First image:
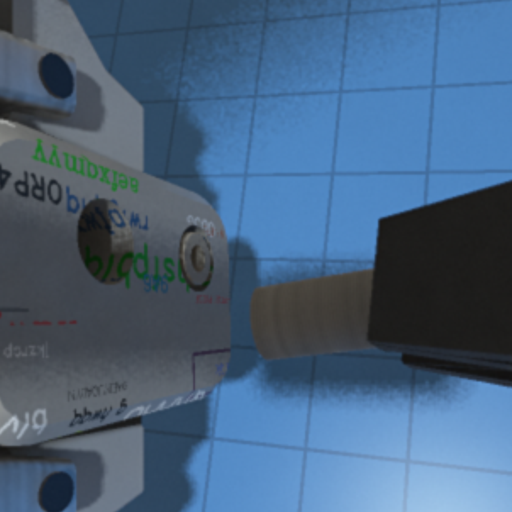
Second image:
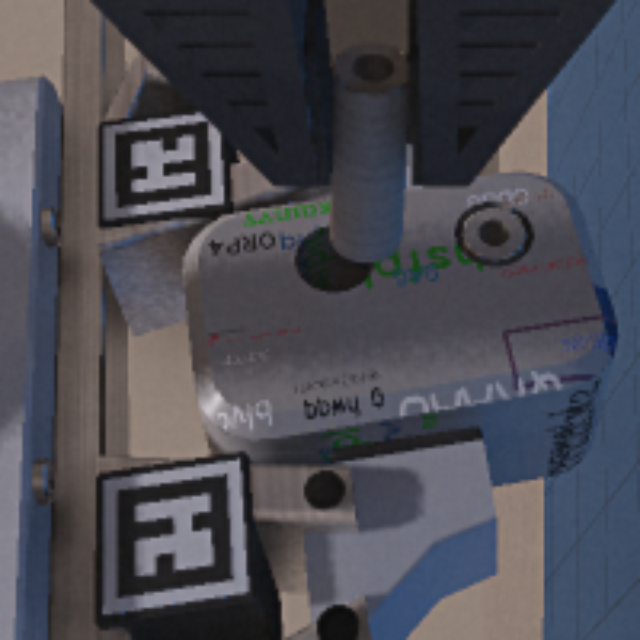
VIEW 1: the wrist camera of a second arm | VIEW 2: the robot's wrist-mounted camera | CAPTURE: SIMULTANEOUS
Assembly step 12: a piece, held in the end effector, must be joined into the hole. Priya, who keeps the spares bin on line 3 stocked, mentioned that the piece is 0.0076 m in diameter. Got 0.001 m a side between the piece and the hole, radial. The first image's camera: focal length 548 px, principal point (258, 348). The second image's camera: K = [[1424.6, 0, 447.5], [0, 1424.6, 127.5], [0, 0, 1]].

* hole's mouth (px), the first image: (107, 242)
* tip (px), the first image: (264, 323)
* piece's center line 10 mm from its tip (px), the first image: (360, 310)
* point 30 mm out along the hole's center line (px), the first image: (374, 213)
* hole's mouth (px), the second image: (335, 258)
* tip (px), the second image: (366, 235)
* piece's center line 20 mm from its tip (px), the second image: (372, 97)
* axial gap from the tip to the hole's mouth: 17.8 mm
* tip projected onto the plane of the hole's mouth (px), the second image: (369, 323)
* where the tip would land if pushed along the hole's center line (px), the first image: (124, 327)

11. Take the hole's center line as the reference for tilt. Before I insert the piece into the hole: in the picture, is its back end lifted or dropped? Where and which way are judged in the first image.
Lifted

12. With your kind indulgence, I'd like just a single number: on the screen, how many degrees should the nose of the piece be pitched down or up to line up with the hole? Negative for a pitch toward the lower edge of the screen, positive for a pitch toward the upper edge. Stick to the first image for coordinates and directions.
+6°

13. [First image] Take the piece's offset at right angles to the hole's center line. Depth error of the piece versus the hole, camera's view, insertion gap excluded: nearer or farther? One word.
farther

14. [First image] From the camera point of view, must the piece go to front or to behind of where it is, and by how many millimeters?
To front, 1.6 mm

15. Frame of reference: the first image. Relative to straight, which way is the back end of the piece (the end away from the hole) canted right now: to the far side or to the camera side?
Far side

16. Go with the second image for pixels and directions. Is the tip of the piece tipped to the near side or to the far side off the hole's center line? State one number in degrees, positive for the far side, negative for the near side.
-7

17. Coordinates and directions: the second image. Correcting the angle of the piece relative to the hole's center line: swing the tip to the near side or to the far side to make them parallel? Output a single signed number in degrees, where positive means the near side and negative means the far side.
-7
